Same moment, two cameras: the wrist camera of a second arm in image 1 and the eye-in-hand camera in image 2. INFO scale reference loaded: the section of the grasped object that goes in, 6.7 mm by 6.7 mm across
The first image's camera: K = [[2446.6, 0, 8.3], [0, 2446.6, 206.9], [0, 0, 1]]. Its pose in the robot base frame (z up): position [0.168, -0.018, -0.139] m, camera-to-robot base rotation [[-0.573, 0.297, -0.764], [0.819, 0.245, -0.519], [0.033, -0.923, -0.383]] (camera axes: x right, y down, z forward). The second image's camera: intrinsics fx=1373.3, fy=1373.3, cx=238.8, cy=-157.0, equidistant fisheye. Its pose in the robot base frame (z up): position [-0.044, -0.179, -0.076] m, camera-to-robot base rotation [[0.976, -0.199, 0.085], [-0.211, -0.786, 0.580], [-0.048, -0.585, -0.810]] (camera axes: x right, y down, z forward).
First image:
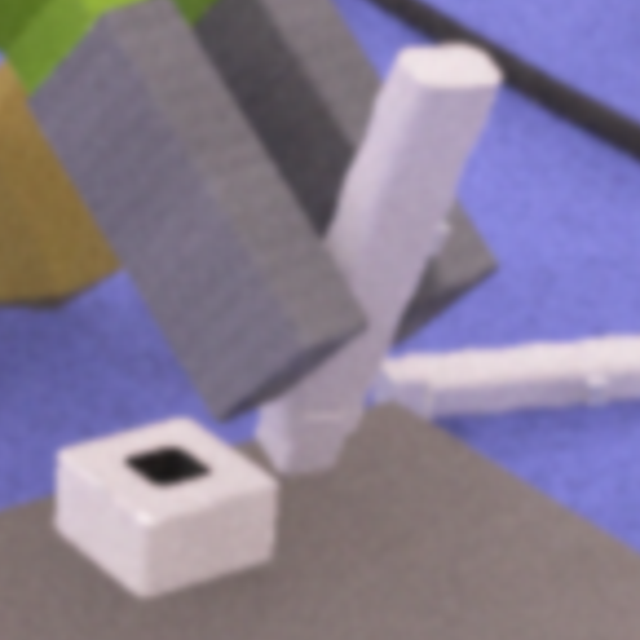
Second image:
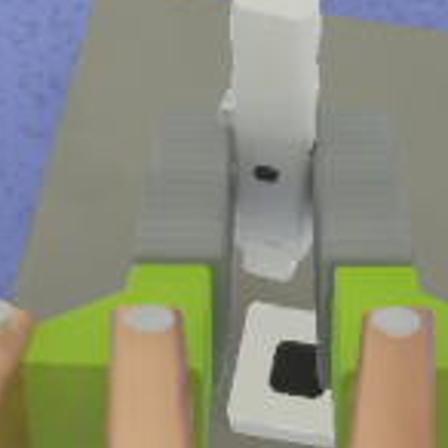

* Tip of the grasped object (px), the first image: (294, 449)
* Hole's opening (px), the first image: (167, 466)
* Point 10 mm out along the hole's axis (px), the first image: (173, 382)
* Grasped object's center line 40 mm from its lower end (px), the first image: (417, 145)
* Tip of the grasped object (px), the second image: (273, 259)
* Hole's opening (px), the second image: (300, 369)
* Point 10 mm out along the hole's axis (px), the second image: (299, 351)
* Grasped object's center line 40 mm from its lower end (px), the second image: (275, 55)
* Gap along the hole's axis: 7 mm
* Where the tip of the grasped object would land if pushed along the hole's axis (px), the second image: (274, 273)
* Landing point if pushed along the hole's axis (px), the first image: (289, 507)
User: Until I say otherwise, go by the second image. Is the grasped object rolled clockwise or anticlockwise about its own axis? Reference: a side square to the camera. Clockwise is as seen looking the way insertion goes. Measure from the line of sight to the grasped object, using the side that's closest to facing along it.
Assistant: Clockwise
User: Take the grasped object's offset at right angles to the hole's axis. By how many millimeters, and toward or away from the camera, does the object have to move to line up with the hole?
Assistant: 14 mm toward the camera.
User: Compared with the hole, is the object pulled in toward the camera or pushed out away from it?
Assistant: Pushed out
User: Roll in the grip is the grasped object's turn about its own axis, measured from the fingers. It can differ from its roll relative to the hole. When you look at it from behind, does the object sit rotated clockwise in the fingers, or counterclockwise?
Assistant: clockwise
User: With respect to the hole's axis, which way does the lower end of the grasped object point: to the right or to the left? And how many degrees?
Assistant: Left, 3 deg
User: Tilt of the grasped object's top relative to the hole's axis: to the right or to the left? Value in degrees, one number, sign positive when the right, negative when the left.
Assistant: 3
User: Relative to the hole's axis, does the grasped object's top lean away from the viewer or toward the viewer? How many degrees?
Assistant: Away, 18 deg
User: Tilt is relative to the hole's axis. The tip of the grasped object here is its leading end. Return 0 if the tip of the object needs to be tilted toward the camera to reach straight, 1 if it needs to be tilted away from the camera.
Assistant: 1
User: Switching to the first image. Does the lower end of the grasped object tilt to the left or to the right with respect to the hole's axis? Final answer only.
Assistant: Left
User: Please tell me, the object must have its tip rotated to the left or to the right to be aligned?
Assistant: To the right.
